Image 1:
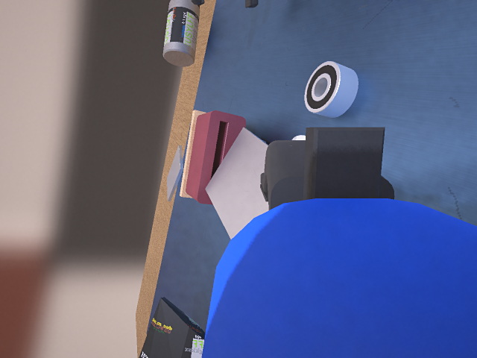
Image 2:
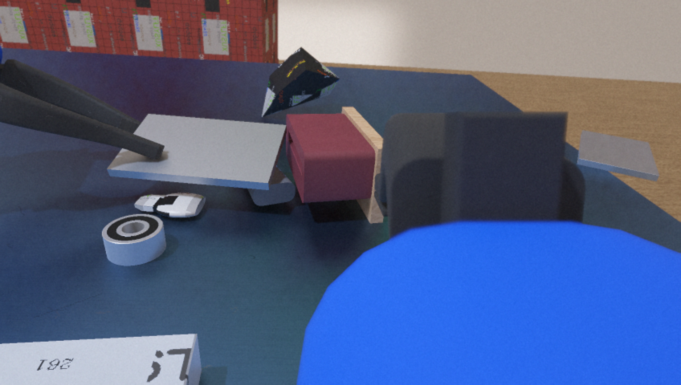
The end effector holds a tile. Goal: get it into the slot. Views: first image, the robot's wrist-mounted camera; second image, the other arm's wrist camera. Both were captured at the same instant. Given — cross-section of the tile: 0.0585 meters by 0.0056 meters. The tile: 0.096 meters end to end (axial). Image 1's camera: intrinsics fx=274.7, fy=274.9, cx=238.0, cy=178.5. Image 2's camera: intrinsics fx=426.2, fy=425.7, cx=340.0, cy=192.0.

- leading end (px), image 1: [226, 160]
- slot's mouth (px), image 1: [218, 158]
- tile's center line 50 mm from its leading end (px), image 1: [249, 188]
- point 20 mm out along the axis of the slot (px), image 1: [227, 159]
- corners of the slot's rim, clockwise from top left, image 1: [220, 121], [228, 122], [216, 193], [208, 193]
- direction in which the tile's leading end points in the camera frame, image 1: [-0.34, -0.43, 0.84]
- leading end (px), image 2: [278, 155]
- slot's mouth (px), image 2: [294, 150]
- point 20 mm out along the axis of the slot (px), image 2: [262, 151]
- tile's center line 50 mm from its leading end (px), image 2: [200, 148]
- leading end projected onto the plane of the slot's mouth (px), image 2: [294, 154]
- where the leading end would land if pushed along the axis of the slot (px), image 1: [222, 159]
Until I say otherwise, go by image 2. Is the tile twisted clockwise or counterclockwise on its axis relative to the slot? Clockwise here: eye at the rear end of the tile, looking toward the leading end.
clockwise
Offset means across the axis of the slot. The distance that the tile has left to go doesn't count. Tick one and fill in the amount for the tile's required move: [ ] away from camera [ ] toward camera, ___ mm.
Toward camera, 1.8 mm
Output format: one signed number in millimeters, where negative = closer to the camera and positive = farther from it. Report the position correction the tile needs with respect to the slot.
-1.8
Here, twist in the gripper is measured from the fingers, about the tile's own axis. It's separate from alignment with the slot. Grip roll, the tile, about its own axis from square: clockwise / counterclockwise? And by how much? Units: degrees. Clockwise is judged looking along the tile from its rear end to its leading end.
clockwise, 28 degrees
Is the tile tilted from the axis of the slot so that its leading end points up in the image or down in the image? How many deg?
down, 7 degrees
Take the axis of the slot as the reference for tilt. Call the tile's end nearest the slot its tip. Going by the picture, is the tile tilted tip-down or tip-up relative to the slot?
tip-down
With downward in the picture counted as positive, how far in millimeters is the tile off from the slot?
+2.8 mm
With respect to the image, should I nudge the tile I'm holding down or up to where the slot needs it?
up
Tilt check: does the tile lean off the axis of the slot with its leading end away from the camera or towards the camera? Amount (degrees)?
towards, 17 degrees
